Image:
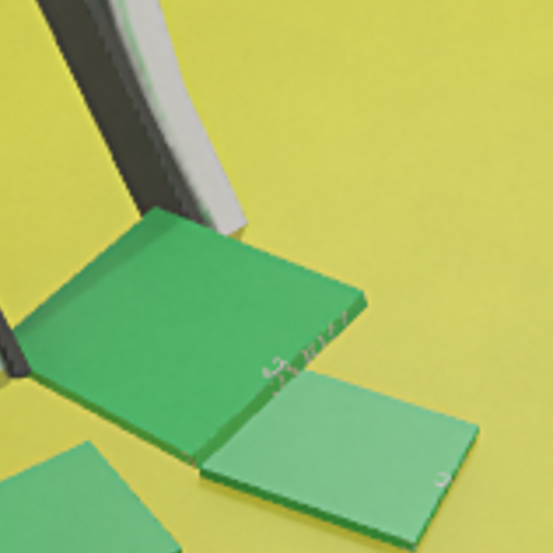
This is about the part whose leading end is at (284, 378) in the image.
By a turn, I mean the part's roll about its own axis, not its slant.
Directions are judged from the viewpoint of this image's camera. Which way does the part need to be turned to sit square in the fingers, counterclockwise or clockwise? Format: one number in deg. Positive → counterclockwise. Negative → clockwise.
-12
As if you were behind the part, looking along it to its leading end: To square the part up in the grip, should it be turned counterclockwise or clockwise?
counterclockwise
